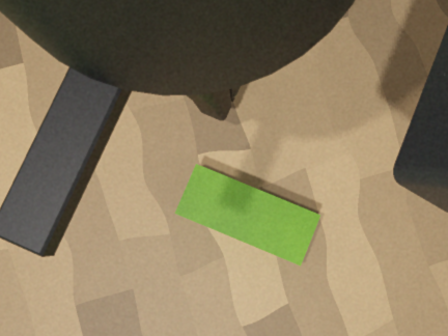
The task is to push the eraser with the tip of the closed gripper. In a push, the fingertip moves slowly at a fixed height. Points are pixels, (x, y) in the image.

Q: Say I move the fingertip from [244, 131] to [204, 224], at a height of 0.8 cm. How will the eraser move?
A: It slides, and turns counterclockwise by about 50° (seen from above).

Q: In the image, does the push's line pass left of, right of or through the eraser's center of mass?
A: Left of it

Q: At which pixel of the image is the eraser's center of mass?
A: [247, 214]
